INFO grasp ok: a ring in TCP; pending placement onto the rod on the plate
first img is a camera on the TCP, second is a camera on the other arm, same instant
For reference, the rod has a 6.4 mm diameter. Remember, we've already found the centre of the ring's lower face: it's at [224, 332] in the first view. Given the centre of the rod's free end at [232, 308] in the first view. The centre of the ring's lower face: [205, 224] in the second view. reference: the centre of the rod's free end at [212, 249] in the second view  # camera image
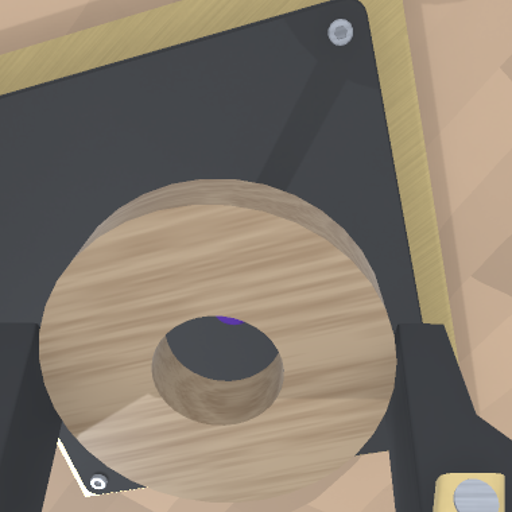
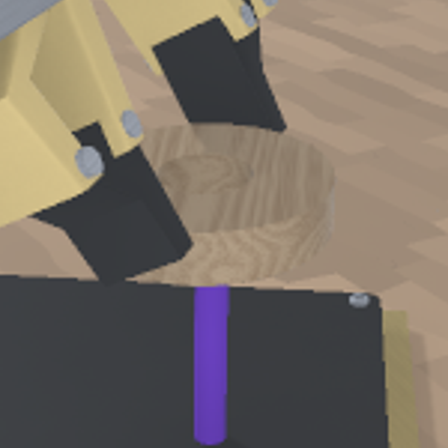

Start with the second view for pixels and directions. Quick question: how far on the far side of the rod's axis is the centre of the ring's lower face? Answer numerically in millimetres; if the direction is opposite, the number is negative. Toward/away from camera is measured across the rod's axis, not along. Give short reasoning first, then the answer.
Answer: The second view: leading end at [205, 224], rod at [212, 249]
The first view: leading end at [224, 332], rod at [232, 308]
Let g be the gap along the axis, d the offset away from the second view's camera, and s the offset to the right in the second view
s ≈ -1.2 mm
In the second view it looks 4.6 mm out along the axis: 0.91 g + 0.42 d = 4.6
In the first view it looks -0.2 mm across the axis (right is positive): -0.83 d - 0.56 s = -0.2
Solving: g = 4.6 mm, d = 1.1 mm
So: 1.1
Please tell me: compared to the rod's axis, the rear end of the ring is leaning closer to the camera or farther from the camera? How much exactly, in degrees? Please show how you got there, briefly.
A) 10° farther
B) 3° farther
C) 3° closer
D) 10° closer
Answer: Leading end at [205, 224]
10 mm back along its center line: [205, 175]
If it were straight, that would be at [206, 174]
The difference has a component of 1.0 px closer to the camera
At about 2.04 px/mm, that's 1.0 / 2.04 = 0.5 mm
Its rear end leans asin(0.5 / 10) = 3° that way, so its leading end points farther from the camera
So: C
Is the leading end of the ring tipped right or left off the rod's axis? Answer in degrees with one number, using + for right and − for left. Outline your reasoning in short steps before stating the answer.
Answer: Leading end at [205, 224]
10 mm back along its center line: [205, 175]
If it were straight, that would be at [206, 174]
The difference has a component of 1.1 px left
At about 5.47 px/mm, that's 1.1 / 5.47 = 0.2 mm
Its rear end leans asin(0.2 / 10) = 1° that way, so its leading end points right
So: 1
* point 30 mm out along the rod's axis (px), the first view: [198, 441]
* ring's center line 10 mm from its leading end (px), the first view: [218, 371]
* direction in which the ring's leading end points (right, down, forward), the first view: [0.02, -0.45, 0.89]
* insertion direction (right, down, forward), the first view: [0.07, -0.45, 0.89]
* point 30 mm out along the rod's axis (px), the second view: [213, 94]
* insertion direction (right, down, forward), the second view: [-0.01, 0.87, 0.50]
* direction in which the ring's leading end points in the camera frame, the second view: [0.01, 0.84, 0.54]
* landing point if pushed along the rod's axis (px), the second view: [205, 246]
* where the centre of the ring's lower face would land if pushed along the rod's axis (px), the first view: [228, 317]
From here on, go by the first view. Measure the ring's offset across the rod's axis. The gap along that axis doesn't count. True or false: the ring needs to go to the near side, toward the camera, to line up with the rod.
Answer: True
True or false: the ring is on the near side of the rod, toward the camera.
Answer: False
